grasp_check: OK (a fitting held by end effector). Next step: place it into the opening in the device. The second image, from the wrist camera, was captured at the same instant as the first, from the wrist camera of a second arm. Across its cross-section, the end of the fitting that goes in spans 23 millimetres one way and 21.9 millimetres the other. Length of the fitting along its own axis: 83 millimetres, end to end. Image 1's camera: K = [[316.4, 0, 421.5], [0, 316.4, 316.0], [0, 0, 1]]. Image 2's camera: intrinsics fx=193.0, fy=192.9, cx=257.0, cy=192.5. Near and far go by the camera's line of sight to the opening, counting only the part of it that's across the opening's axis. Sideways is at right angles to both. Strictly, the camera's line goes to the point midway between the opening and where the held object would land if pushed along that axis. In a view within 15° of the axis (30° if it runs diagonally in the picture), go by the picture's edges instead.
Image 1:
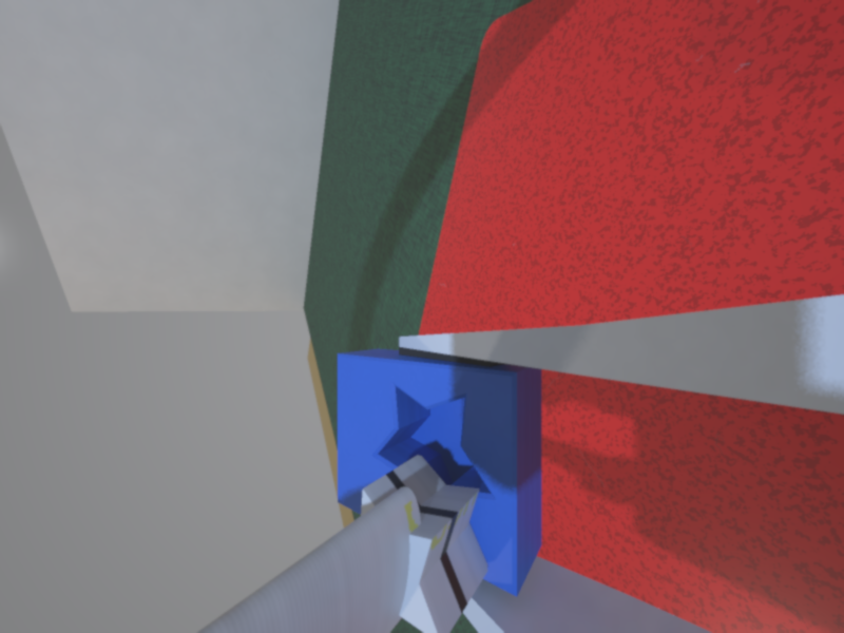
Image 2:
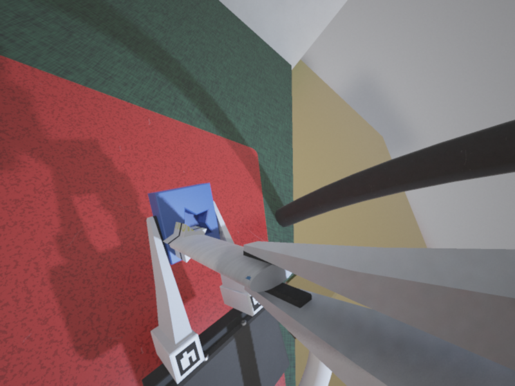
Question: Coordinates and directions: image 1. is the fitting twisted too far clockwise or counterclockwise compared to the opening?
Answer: clockwise

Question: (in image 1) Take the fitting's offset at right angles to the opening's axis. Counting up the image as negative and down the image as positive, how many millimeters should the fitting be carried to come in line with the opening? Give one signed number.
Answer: -11.3 mm
